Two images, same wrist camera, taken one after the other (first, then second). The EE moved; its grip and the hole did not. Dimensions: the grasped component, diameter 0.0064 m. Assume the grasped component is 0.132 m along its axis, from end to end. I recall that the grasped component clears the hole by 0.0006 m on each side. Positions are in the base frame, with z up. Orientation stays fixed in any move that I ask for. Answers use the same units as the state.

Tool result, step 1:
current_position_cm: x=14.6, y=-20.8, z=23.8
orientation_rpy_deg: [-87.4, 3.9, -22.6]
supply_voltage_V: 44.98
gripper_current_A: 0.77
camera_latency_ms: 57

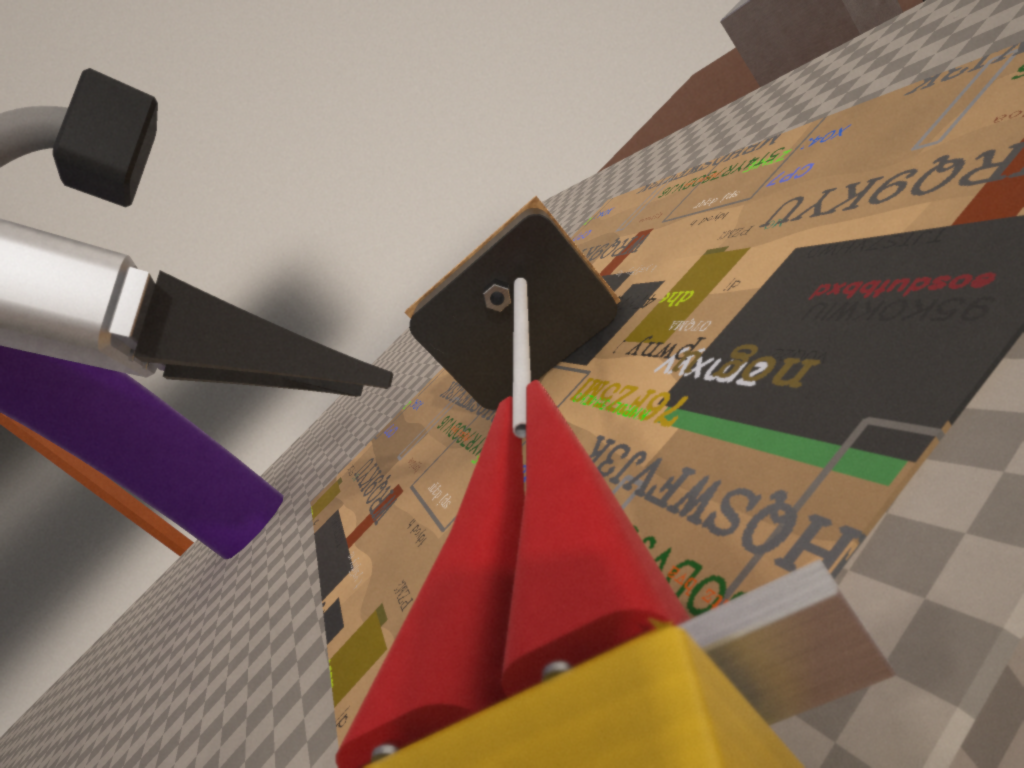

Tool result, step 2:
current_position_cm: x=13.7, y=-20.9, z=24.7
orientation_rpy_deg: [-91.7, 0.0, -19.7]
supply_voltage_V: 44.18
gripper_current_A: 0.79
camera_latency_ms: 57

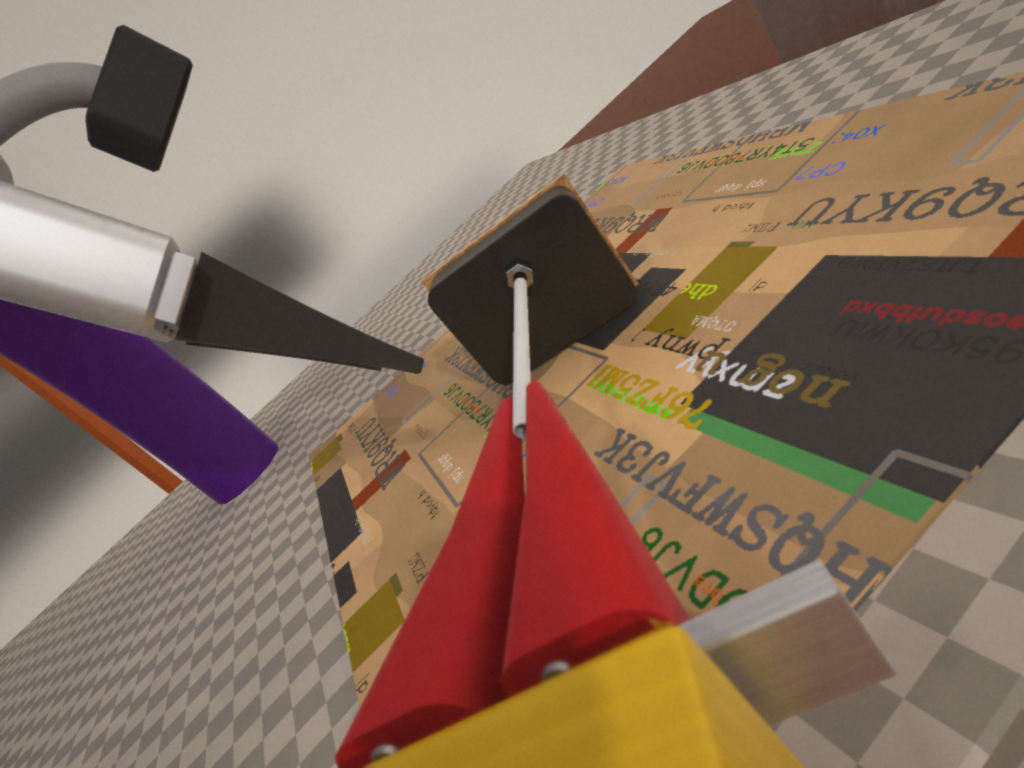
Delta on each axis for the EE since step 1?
x=-0.9, y=-0.1, z=0.9
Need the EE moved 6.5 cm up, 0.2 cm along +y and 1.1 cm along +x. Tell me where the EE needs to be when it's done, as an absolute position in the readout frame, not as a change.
x=14.8, y=-20.7, z=31.2
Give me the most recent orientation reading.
[-91.7, 0.0, -19.7]
